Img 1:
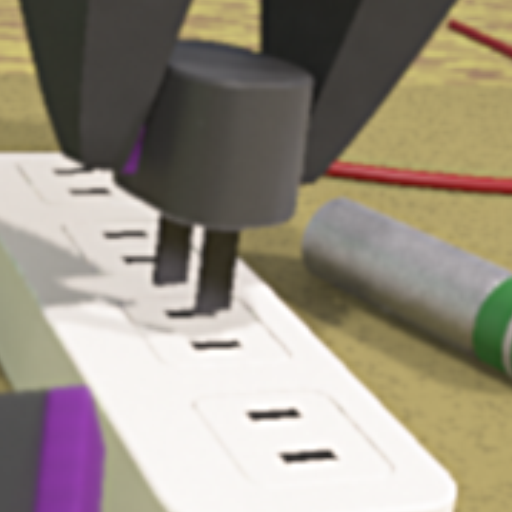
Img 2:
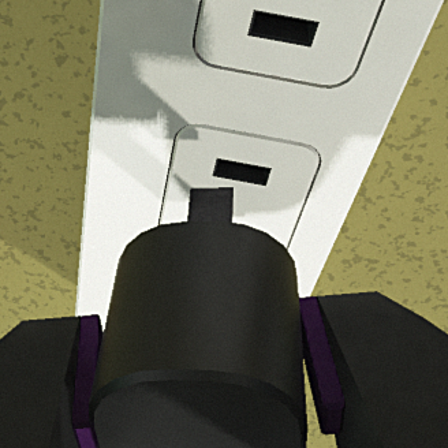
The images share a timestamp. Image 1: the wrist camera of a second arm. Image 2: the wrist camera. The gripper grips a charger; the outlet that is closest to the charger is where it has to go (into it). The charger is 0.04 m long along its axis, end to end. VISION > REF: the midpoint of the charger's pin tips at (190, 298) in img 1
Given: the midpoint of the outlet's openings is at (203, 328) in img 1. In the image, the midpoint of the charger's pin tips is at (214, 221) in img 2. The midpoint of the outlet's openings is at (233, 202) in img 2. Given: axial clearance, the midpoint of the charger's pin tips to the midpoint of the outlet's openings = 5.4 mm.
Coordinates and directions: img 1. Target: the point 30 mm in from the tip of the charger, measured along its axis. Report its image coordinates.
(210, 118)

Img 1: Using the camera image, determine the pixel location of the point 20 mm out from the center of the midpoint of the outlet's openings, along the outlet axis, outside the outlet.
(216, 213)

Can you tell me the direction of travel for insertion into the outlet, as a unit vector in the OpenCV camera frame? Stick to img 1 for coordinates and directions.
[-0.11, 0.95, 0.28]

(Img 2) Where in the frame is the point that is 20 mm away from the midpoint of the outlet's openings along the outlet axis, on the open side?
(226, 298)

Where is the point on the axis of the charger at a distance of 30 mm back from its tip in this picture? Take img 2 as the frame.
(203, 388)

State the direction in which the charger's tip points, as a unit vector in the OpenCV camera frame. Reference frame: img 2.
[0.10, -0.66, 0.75]

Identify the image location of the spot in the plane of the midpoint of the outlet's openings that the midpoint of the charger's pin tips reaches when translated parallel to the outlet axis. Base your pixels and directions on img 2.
(216, 198)

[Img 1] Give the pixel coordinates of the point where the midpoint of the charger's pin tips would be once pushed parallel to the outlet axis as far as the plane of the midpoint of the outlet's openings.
(186, 329)

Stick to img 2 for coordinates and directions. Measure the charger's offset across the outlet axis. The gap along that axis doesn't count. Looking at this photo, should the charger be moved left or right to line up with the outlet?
It should be moved right.

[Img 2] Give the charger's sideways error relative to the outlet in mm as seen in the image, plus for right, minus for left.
-3 mm

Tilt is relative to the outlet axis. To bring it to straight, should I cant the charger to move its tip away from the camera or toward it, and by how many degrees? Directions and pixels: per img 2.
Tip toward the camera, 2°

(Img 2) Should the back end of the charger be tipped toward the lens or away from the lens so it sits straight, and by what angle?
Away from the lens, 2°

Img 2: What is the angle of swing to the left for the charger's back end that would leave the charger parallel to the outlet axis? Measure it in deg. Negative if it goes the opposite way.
1

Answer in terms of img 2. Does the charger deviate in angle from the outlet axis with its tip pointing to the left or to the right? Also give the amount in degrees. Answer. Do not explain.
left, 1 degree

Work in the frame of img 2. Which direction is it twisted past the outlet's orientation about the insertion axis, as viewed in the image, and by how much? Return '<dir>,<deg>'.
counterclockwise,13

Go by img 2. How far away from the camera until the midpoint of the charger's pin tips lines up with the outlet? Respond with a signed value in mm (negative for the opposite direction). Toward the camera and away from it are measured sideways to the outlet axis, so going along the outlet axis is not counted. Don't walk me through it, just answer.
1
